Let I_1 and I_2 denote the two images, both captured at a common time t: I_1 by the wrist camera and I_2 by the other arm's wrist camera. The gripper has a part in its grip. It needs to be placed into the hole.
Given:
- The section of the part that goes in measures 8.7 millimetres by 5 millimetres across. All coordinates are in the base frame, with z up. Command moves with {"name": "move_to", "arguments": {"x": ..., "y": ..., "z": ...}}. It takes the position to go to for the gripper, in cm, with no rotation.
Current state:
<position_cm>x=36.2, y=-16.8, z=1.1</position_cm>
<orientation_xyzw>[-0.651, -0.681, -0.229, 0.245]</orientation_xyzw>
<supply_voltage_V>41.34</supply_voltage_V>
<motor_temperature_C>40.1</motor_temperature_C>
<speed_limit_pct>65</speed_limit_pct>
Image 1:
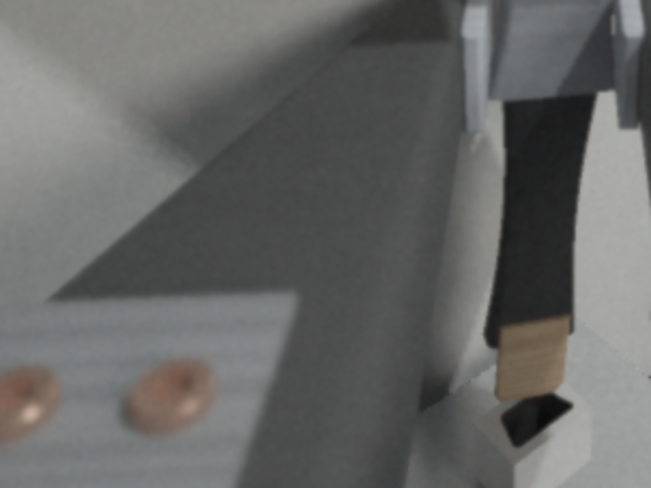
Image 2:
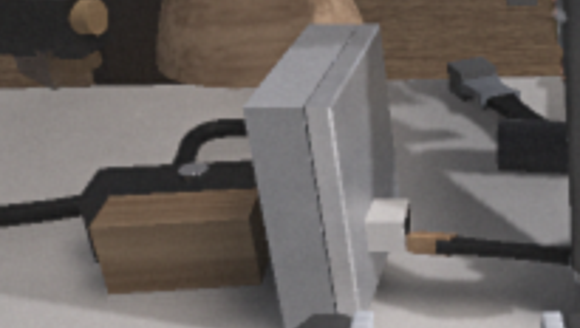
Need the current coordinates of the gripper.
x=36.2, y=-16.8, z=1.1
